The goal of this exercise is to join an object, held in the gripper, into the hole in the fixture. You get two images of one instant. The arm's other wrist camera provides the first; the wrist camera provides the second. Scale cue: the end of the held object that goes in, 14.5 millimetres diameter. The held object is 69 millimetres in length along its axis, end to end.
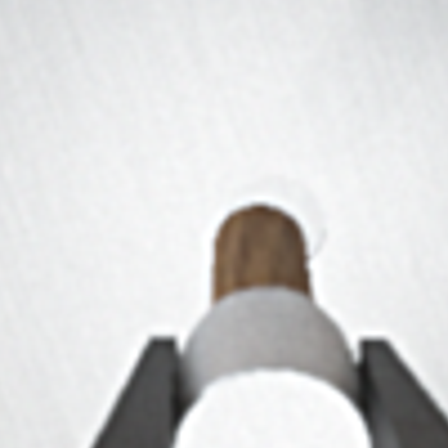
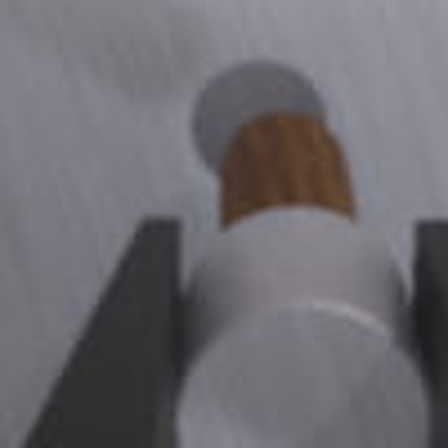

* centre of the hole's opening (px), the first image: (274,225)
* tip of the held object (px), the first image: (259,248)
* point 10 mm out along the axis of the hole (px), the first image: (276,245)
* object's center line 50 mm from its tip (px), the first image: (267,388)
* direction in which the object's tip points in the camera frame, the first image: [-0.03, -0.23, 0.97]
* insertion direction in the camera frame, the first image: [-0.03, -0.22, 0.98]
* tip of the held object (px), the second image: (284,172)
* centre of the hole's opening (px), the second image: (259,126)
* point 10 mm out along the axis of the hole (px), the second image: (260,151)
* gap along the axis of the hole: 14.7 mm
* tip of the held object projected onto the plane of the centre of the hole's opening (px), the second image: (281,134)
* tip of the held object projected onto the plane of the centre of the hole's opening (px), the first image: (257,219)

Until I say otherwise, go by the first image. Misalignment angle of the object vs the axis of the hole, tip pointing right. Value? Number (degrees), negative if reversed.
0

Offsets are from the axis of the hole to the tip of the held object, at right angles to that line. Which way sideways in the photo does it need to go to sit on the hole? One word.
right

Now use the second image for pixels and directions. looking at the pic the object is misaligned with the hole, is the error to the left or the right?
to the right

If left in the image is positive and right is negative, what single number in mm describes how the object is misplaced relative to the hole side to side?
-2.6 mm
